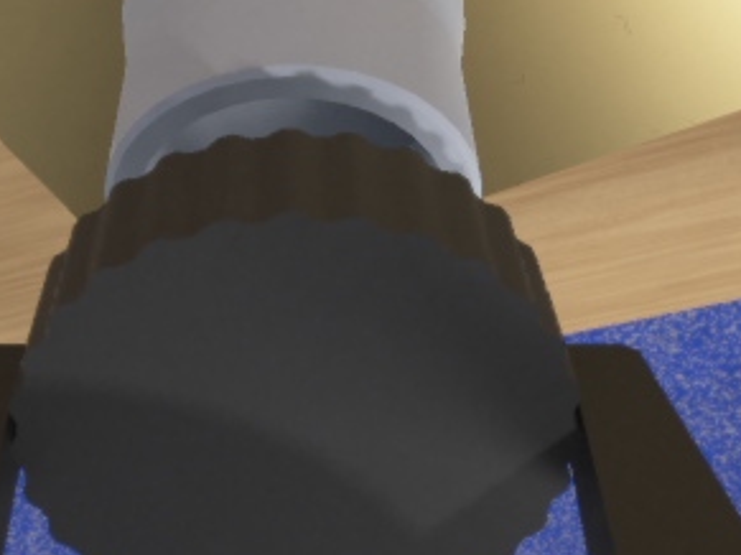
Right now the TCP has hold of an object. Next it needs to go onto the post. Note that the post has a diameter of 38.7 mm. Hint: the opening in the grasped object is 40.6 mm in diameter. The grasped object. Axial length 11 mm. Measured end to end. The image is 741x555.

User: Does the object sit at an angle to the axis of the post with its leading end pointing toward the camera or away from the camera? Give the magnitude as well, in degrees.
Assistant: Away, 12 degrees
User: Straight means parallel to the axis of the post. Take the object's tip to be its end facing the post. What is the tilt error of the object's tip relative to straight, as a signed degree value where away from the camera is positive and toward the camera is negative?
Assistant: +12°
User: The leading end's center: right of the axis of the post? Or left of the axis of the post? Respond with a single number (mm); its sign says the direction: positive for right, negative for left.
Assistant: +0.2
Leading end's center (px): [294, 346]
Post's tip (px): [292, 210]
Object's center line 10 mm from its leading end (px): [295, 434]
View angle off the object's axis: 44 degrees
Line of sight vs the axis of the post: 49 degrees
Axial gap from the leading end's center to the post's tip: 16.5 mm
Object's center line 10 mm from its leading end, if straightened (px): [294, 450]
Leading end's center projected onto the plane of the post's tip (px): [294, 205]
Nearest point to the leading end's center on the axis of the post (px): [292, 351]
